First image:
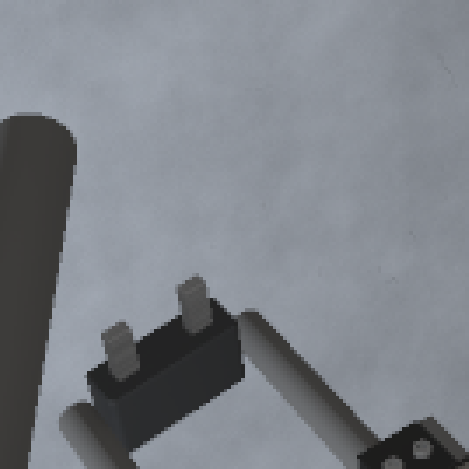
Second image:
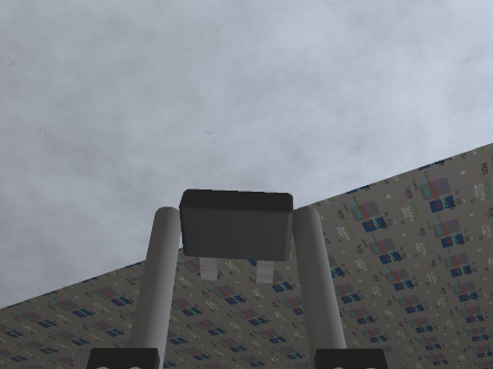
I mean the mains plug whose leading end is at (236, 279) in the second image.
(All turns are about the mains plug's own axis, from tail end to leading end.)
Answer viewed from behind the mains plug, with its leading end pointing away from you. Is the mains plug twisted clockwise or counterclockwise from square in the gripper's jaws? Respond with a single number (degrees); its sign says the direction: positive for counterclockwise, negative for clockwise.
-5
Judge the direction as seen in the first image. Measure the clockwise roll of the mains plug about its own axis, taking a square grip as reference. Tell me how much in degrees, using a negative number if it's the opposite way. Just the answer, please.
-5
